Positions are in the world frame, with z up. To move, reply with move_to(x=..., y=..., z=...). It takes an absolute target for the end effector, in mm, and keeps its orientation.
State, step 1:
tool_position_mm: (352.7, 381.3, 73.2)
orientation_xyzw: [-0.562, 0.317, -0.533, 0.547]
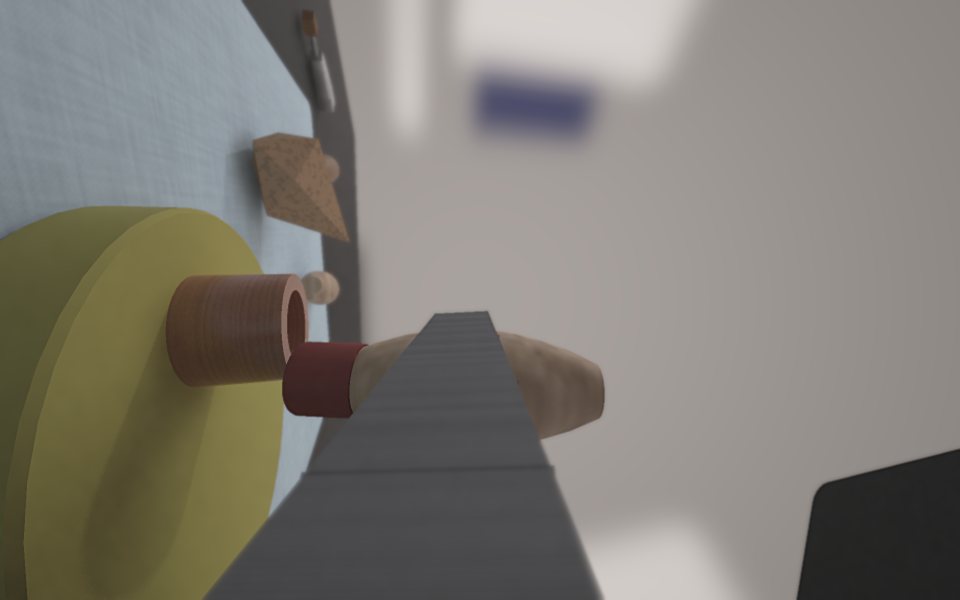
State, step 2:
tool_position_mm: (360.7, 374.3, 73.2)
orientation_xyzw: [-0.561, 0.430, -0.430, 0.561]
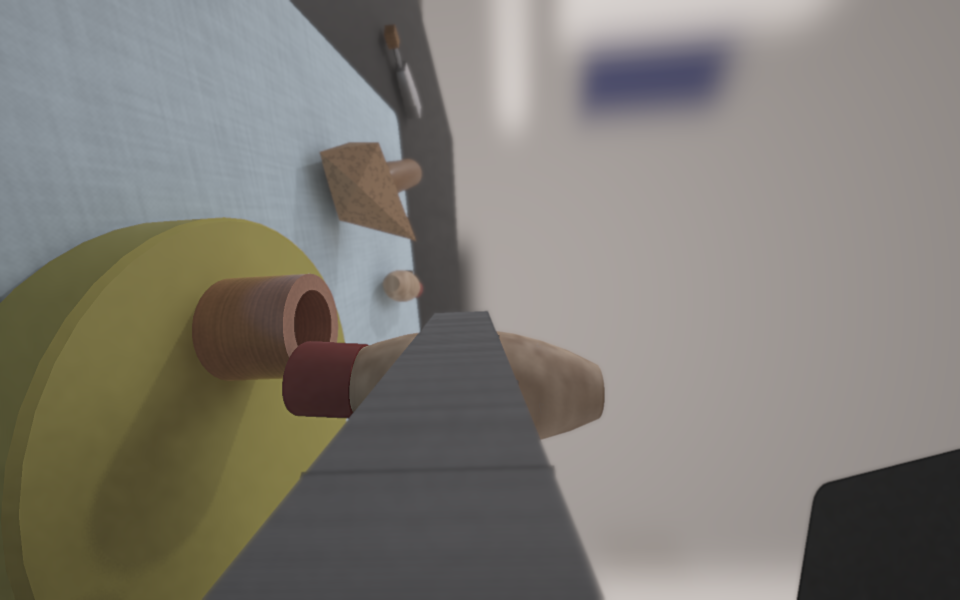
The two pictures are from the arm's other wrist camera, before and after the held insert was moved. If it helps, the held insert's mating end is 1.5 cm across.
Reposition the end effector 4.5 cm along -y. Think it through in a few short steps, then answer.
Now at (360.7, 374.3, 73.2)
Move by (0.0, -45.0, 0.0)
x: 360.7 + 0.0 = 360.7
y: 374.3 - 45.0 = 329.3
z: 73.2 + 0.0 = 73.2
Answer: move_to(x=360.7, y=329.3, z=73.2)
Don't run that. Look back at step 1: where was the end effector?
(352.7, 381.3, 73.2)
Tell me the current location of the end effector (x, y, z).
(360.7, 374.3, 73.2)
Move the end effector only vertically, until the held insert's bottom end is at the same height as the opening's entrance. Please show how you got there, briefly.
Now at (360.7, 374.3, 73.2)
Move by (0.0, 0.0, -3.5)
x: 360.7 + 0.0 = 360.7
y: 374.3 + 0.0 = 374.3
z: 73.2 - 3.5 = 69.7
Answer: move_to(x=360.7, y=374.3, z=69.7)
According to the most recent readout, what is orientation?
[-0.561, 0.430, -0.430, 0.561]
